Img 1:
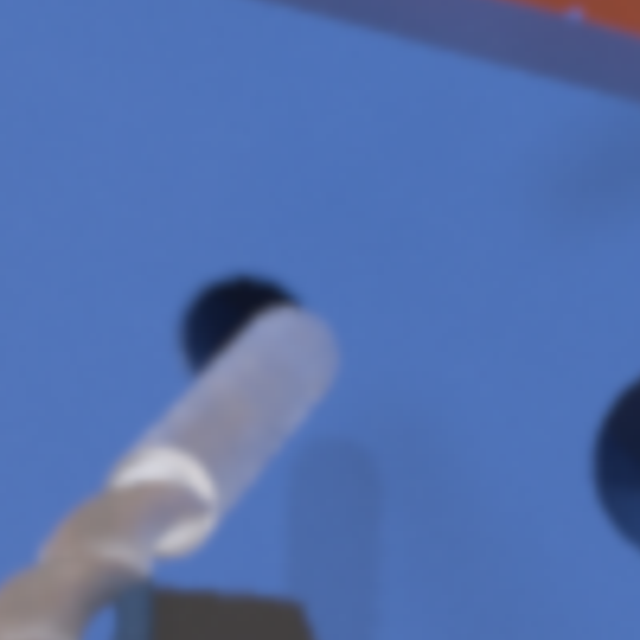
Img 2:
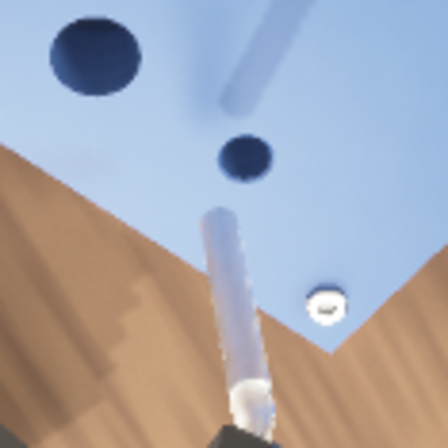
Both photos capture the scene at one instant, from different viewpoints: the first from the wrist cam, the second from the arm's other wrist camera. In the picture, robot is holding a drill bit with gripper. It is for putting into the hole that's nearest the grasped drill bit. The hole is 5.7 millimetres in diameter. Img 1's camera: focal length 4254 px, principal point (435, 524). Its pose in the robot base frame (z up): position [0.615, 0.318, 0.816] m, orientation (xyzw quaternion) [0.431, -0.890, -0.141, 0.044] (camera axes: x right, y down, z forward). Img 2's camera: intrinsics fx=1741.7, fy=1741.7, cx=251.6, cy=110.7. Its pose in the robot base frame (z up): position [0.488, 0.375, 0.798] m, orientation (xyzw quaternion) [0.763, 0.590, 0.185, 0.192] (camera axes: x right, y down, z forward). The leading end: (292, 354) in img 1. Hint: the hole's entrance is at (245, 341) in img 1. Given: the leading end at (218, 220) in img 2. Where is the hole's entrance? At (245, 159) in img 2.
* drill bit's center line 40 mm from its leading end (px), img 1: (63, 610)
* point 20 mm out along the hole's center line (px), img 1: (202, 467)
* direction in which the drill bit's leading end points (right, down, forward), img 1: [0.15, -0.24, 0.96]
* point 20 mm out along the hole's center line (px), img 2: (256, 266)
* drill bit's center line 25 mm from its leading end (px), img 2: (250, 389)
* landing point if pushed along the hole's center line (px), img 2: (214, 165)
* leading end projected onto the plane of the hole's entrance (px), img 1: (310, 293)

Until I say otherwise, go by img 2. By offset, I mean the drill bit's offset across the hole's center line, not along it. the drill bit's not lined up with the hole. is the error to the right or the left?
to the left

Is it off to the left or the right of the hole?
left

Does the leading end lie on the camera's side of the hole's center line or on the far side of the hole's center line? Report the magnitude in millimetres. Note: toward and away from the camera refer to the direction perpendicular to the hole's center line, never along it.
far side, 1 mm

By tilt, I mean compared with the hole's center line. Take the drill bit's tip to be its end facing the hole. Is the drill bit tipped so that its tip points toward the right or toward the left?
Its tip points toward the left.

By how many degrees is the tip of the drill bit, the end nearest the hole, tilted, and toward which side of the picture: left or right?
4.2° to the left

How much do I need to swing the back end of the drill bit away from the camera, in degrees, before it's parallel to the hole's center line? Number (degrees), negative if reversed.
-5.2

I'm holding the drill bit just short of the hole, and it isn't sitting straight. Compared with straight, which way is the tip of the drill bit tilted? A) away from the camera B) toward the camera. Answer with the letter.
B
